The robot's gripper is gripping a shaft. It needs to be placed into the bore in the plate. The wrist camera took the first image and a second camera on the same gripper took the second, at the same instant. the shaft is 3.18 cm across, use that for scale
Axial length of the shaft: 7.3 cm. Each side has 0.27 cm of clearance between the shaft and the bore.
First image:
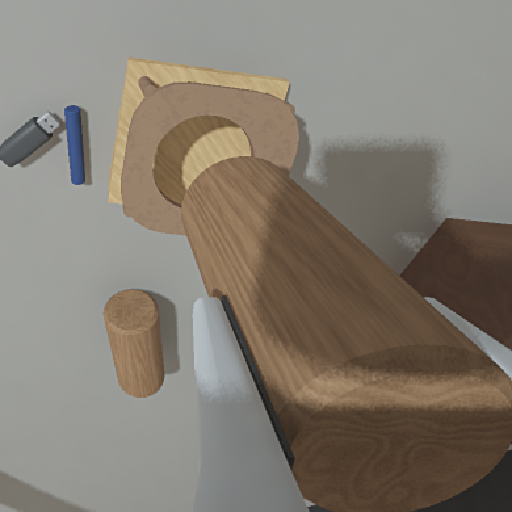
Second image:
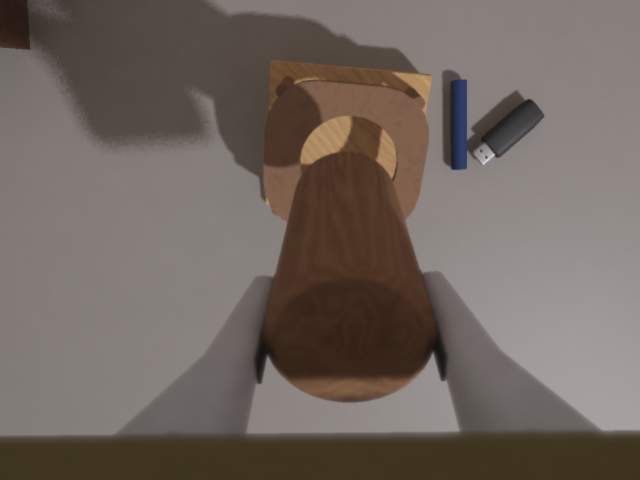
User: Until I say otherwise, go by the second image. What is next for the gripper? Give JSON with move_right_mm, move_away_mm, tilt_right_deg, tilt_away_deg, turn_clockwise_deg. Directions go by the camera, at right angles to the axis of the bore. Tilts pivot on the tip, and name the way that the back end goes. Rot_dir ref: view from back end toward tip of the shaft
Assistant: {"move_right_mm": 1.6, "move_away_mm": -0.1, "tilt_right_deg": 0, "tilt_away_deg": 0, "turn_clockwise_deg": 0}

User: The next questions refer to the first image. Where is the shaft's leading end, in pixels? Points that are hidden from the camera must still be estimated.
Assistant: (235, 206)

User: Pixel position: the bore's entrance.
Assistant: (203, 165)

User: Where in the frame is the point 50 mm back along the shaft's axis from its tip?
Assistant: (315, 327)

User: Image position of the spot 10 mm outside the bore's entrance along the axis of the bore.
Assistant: (209, 175)

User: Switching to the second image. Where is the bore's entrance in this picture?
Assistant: (348, 165)

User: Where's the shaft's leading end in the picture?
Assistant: (345, 199)

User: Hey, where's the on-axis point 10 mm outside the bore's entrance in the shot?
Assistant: (348, 173)

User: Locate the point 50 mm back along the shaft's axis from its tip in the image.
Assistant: (347, 280)

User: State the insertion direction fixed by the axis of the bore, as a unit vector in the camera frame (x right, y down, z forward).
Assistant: [0.03, -0.45, 0.89]

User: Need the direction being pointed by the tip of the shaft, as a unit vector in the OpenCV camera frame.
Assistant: [0.03, -0.45, 0.89]

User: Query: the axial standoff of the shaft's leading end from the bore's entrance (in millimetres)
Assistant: 35 mm

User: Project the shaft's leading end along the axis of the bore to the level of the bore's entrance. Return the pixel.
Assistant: (344, 165)

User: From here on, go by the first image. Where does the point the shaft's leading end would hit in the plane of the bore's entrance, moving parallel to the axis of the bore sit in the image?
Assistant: (207, 165)

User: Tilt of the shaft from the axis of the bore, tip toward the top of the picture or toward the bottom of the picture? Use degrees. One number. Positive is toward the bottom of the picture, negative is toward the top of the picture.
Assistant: -0.1
